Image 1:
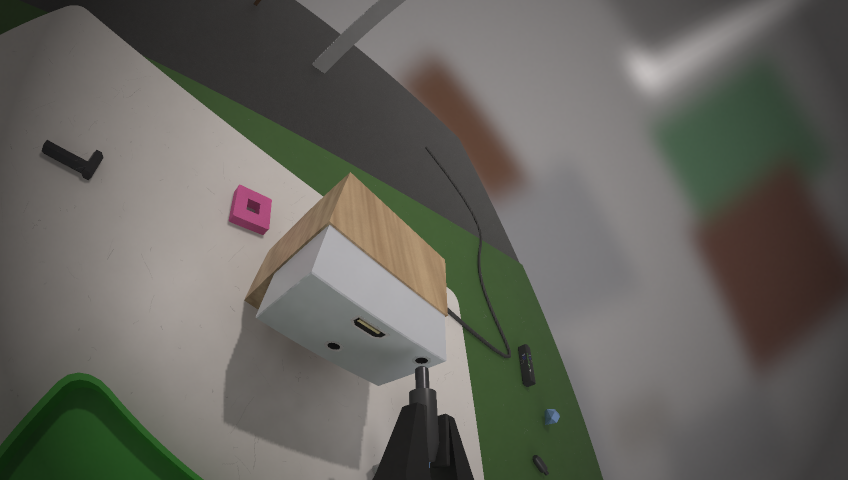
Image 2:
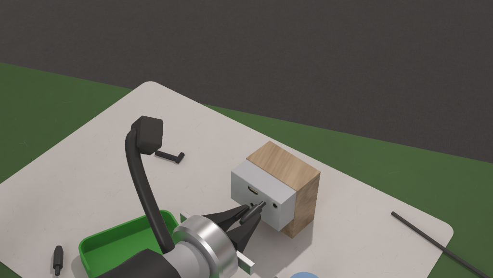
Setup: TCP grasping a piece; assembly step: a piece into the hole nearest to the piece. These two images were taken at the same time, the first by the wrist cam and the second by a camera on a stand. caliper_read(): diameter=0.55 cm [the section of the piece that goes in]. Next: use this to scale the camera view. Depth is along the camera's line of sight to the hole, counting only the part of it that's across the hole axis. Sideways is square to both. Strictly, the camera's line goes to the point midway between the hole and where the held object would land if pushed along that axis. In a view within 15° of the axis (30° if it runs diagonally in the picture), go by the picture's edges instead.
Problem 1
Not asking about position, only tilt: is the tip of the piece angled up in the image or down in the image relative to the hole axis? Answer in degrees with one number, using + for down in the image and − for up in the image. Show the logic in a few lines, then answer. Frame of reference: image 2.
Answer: Tip at (264, 202)
30 mm back along its center line: (246, 218)
If it were straight, that would be at (245, 217)
The difference has a component of 1.7 px down in the image
At about 0.97 px/mm, that's 1.7 / 0.97 = 1.8 mm
Its rear end leans asin(1.8 / 30) = 3° that way, so its tip points up in the image
Final answer: -3
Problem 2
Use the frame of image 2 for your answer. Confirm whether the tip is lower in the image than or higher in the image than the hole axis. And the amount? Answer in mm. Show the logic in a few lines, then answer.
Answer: Tip at (264, 202), hole at (274, 205)
Gap along the axis ≈ 9.1 mm
Pushed straight in, it lands at (269, 197)
Its miss has a component of 9.2 px up in the image
Scale that way ≈ 0.93 px/mm
Offset = 9.2 / 0.93 = 9.9 mm
Final answer: Higher, 9.9 mm
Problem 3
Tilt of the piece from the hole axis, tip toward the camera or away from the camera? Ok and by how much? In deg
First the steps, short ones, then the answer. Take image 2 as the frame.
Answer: Tip at (264, 202)
30 mm back along its center line: (246, 218)
If it were straight, that would be at (245, 217)
The difference has a component of 0.5 px toward the camera
At about 0.48 px/mm, that's 0.5 / 0.48 = 1.0 mm
Its rear end leans asin(1.0 / 30) = 2° that way, so its tip points away from the camera
Final answer: Away, 2 deg
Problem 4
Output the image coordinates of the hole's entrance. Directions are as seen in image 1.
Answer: (421, 360)
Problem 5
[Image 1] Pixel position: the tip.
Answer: (421, 367)
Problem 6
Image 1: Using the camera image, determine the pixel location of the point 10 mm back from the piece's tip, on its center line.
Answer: (422, 390)
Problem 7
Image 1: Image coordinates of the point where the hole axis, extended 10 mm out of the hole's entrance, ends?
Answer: (421, 380)
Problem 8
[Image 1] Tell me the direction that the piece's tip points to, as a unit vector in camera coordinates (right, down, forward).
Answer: [-0.04, -0.69, 0.73]
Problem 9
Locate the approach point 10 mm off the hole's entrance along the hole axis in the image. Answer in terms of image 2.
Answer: (268, 210)
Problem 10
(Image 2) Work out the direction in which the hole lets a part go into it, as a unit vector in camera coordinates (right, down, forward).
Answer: [0.67, -0.48, 0.56]
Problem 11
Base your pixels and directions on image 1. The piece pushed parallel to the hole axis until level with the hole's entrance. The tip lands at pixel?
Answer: (422, 349)
